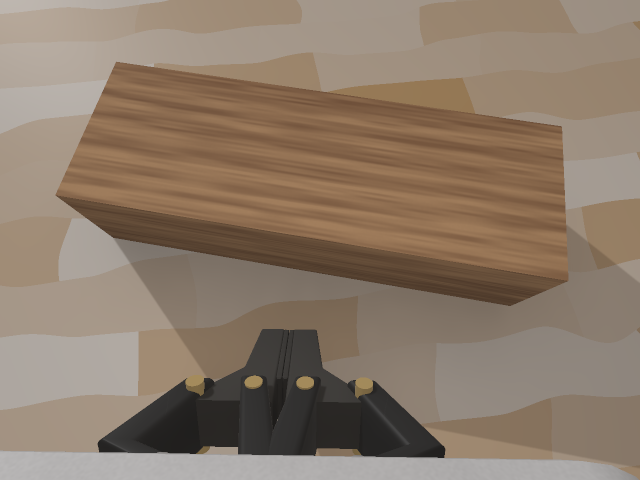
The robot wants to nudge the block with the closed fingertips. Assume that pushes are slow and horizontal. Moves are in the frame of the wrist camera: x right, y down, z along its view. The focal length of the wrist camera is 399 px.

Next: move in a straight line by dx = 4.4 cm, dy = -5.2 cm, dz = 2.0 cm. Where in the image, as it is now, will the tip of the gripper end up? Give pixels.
(408, 199)

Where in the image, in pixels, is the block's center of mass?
(318, 186)

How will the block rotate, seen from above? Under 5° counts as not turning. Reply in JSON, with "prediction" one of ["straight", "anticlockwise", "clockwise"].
{"prediction": "anticlockwise"}

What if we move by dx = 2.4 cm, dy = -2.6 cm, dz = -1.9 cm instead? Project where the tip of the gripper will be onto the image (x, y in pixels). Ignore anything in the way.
(368, 275)

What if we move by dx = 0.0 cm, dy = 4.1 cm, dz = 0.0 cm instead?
(289, 471)
